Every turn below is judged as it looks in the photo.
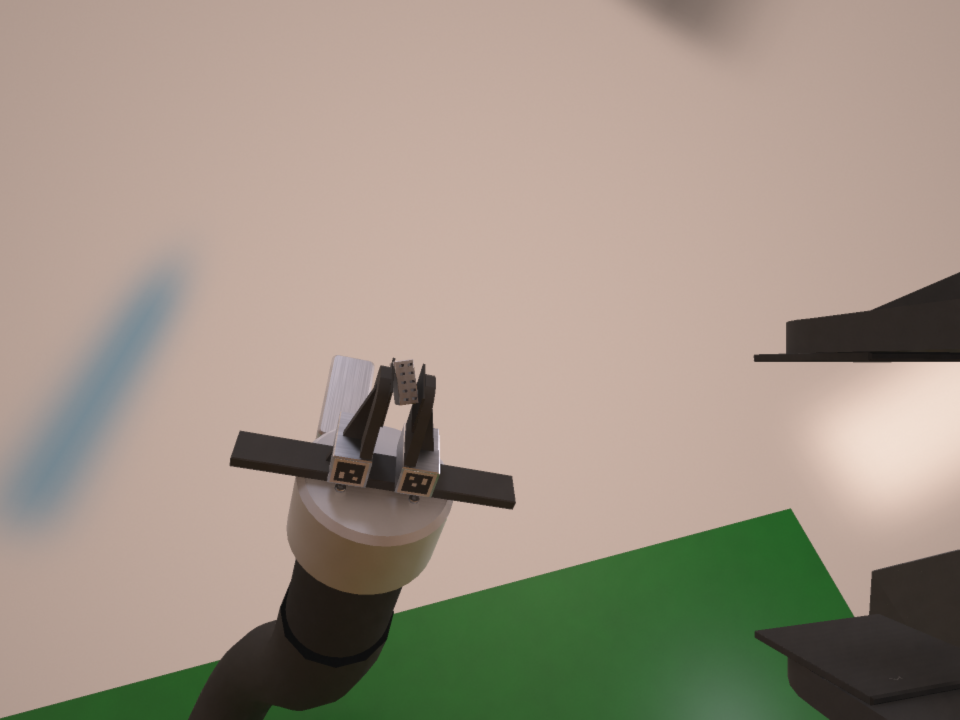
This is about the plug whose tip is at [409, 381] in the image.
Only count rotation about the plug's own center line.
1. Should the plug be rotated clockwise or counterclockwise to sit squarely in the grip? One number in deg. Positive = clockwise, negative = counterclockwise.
19
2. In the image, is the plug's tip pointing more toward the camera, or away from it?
toward
